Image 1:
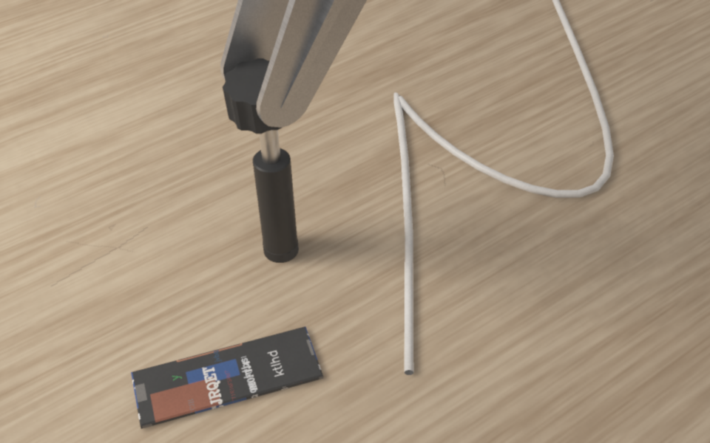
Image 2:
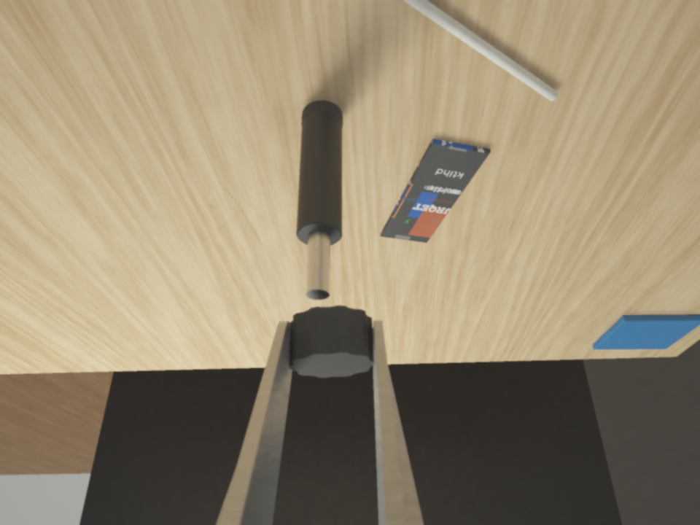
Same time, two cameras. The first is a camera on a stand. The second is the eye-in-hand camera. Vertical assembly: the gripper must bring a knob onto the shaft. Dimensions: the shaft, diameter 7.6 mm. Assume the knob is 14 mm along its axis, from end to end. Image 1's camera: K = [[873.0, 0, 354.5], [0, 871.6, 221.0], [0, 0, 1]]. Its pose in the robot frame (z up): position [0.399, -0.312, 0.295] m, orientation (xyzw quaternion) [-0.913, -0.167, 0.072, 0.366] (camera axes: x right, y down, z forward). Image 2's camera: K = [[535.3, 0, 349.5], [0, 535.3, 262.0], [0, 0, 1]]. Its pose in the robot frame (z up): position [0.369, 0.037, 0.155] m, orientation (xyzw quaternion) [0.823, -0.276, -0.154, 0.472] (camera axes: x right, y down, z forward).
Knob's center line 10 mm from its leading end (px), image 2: (331, 351)
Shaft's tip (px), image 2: (317, 294)
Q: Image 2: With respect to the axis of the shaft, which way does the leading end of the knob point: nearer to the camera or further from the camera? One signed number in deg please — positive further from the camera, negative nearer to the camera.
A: -3.1
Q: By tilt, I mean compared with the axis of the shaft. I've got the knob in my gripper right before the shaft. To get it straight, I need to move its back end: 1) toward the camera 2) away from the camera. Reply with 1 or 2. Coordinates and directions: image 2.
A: 1
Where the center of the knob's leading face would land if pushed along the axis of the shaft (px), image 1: (263, 125)
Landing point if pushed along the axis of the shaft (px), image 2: (331, 299)
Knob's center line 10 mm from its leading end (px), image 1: (258, 90)
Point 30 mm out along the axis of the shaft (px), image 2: (315, 388)
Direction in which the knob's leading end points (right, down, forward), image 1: [0.04, 0.64, 0.76]
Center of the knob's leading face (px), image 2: (330, 321)
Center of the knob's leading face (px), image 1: (262, 110)
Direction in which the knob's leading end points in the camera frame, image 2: [-0.05, -0.89, 0.46]
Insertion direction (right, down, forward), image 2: [-0.01, -0.86, 0.51]
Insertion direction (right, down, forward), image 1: [0.01, 0.69, 0.72]
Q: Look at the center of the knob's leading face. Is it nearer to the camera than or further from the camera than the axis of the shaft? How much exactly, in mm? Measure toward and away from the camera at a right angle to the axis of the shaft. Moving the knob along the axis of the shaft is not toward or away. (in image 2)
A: 3.4 mm further
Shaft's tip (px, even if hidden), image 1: (266, 116)
